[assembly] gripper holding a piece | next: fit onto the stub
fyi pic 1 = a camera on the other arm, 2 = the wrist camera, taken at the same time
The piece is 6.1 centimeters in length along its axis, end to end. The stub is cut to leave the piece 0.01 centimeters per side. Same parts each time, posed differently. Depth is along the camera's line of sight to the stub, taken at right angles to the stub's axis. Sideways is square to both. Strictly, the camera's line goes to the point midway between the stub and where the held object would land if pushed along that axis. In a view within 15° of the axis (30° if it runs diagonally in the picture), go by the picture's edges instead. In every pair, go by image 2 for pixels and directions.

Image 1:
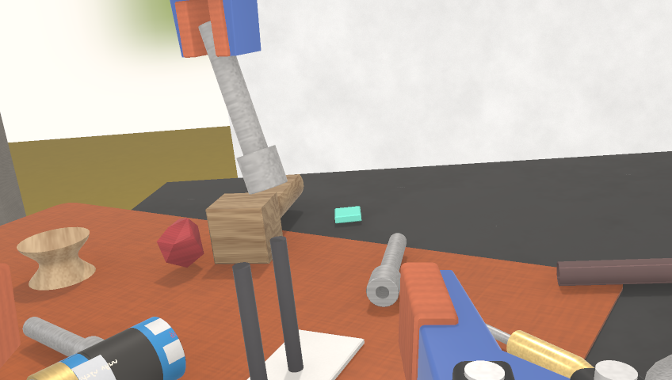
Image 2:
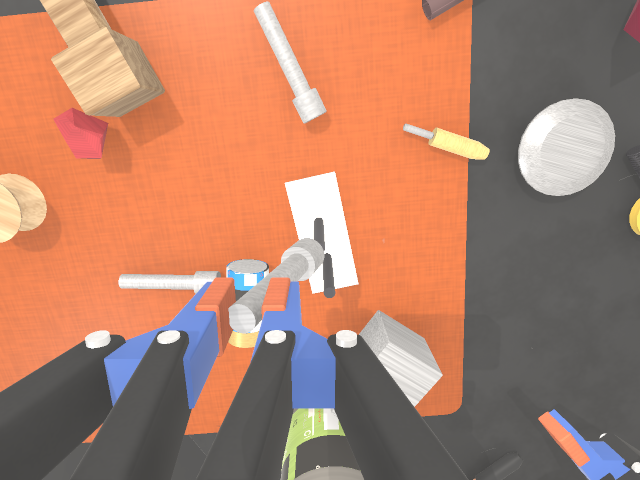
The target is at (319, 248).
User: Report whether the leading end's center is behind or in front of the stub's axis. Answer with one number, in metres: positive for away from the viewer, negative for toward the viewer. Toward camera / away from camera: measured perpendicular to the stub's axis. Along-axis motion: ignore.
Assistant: -0.003

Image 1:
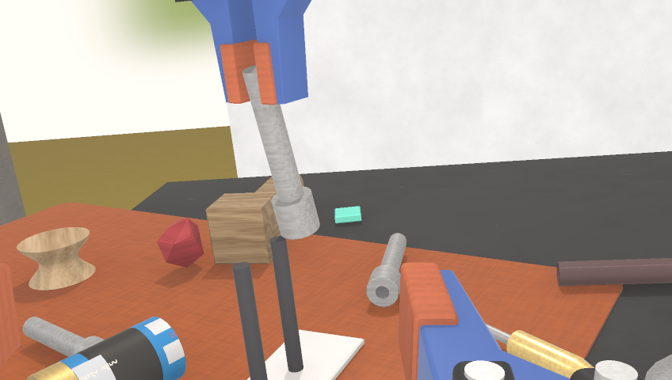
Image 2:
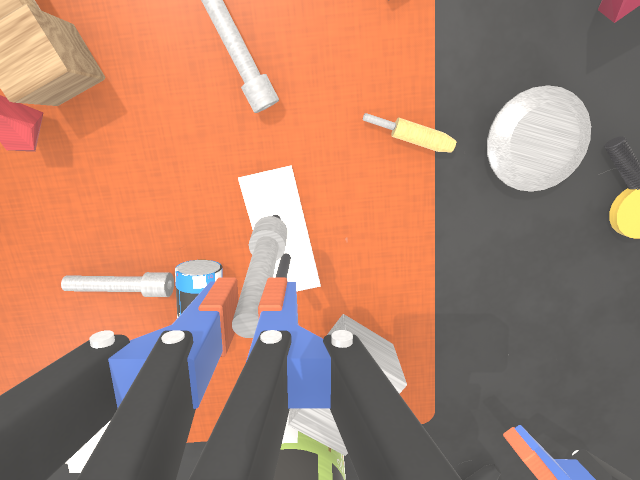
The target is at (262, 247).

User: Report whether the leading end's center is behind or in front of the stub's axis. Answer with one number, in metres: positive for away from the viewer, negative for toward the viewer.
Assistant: -0.009

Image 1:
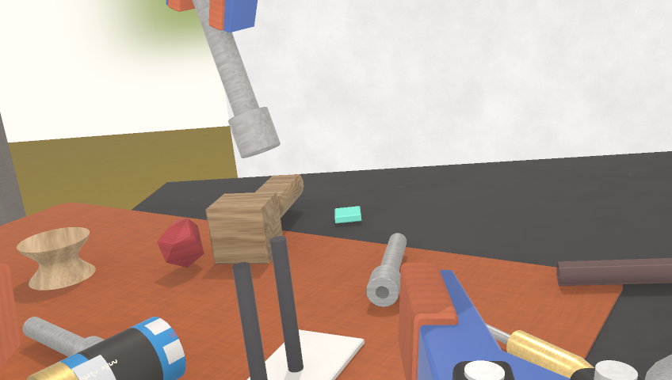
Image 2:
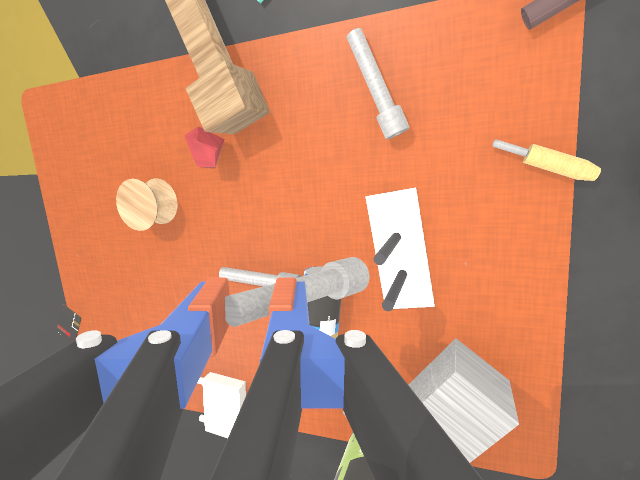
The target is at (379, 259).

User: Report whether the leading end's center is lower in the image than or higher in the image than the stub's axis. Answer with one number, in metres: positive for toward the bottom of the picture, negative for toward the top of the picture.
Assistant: -0.002
